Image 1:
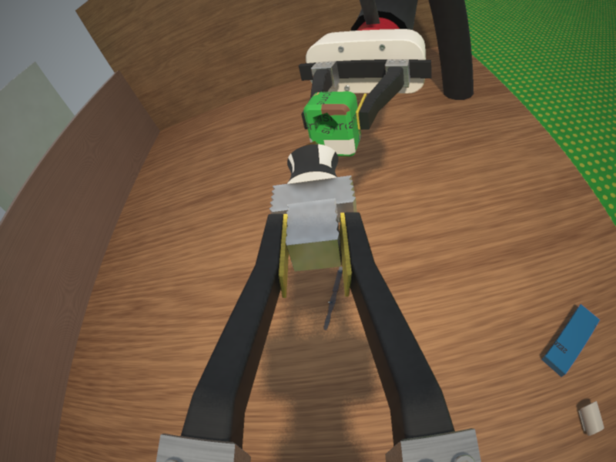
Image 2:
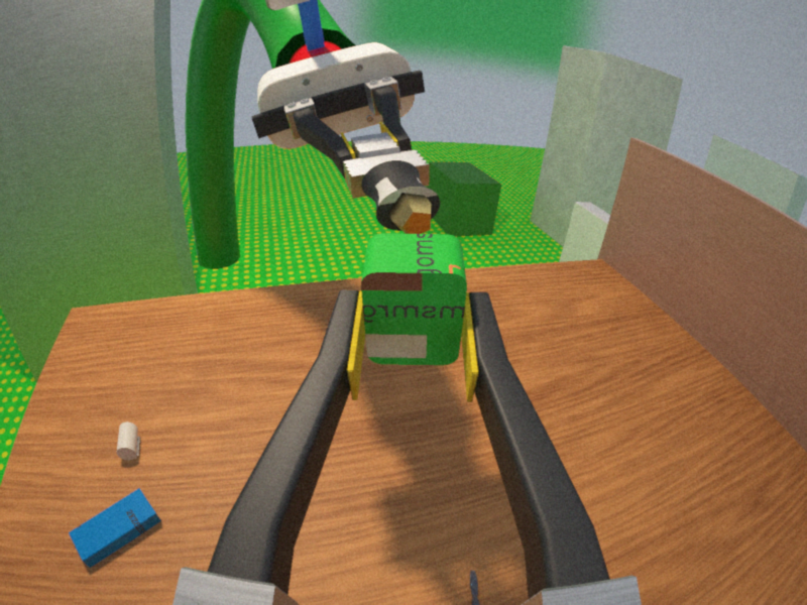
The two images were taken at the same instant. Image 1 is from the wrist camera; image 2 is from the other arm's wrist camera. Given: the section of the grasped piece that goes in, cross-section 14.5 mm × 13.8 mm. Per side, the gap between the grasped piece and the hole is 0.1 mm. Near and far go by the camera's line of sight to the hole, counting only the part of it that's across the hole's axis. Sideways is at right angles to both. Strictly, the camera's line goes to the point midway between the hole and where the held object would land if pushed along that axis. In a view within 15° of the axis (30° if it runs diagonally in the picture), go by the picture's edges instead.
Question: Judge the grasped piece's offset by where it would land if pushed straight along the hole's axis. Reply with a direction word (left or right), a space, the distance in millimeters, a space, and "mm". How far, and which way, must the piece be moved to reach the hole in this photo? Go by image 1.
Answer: left 1 mm

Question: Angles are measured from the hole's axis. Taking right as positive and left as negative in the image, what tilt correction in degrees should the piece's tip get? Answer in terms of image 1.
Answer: 14°

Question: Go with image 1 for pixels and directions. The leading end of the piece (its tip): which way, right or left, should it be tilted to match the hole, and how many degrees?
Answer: Right, 14°

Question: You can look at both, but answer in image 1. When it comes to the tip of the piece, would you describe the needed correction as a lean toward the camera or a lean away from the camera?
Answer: Toward

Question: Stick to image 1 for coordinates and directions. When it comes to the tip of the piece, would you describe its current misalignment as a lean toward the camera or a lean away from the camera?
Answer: Away

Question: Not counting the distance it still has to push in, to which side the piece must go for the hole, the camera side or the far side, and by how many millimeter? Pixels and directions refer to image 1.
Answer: To the camera side, 1 mm.
